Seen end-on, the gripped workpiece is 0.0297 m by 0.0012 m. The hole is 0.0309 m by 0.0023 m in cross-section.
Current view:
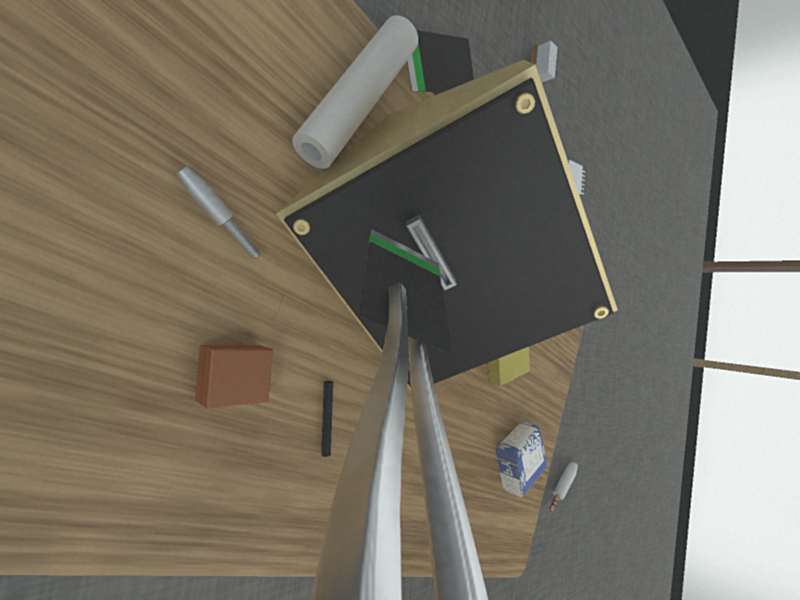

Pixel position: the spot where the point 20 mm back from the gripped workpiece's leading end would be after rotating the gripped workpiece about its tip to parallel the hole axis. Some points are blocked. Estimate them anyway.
(406, 274)
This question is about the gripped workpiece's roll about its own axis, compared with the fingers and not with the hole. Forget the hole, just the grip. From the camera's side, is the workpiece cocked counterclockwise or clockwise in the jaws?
counterclockwise
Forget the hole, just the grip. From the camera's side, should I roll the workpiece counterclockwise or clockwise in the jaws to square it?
clockwise
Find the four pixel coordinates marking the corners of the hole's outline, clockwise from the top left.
(412, 228), (417, 225), (451, 283), (446, 286)
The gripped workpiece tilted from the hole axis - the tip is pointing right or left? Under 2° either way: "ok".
ok
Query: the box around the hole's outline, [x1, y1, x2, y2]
[412, 225, 451, 286]
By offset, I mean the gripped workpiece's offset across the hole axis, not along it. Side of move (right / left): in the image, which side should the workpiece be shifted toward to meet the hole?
Right
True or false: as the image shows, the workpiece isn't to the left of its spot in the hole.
False
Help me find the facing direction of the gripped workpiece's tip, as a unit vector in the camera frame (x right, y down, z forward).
[0.01, -0.54, 0.84]
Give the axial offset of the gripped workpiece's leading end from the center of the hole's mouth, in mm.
6.6
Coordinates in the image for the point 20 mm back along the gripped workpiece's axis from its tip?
(405, 273)
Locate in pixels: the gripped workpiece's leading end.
(405, 247)
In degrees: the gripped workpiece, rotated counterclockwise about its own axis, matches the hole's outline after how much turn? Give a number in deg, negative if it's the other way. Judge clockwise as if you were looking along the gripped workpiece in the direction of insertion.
-31.9
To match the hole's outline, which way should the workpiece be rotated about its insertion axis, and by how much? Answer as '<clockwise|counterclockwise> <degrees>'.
clockwise 31.9
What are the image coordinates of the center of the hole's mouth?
(432, 257)
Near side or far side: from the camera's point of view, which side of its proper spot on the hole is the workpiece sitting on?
Near side
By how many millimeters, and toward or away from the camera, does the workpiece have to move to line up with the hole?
9.1 mm away from the camera.
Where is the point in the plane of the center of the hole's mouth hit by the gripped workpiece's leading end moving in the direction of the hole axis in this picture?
(405, 240)
